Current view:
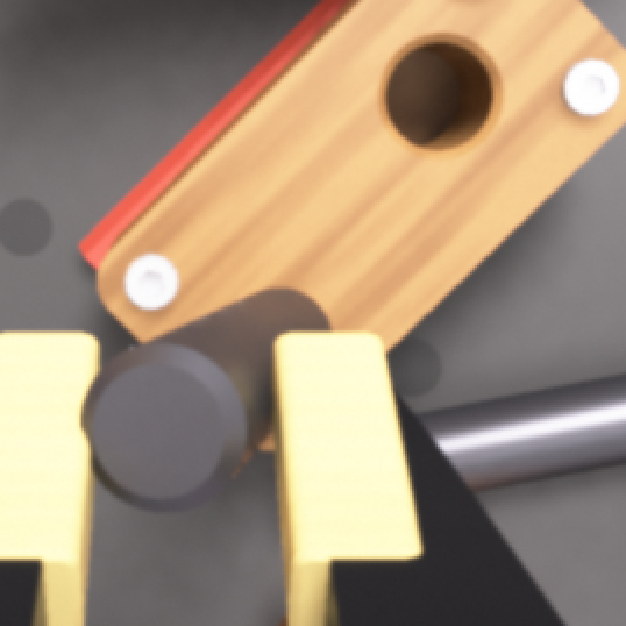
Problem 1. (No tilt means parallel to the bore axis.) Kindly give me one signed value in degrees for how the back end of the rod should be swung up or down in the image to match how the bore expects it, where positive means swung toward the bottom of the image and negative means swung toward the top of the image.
+3°
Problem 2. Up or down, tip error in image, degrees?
Down 3°
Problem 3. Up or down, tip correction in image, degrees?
Up 3°
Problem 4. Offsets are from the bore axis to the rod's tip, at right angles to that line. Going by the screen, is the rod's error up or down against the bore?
The error is down on the screen.
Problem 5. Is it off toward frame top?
No
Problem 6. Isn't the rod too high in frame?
No
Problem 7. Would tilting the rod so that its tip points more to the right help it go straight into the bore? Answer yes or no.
no
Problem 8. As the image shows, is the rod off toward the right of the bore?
No
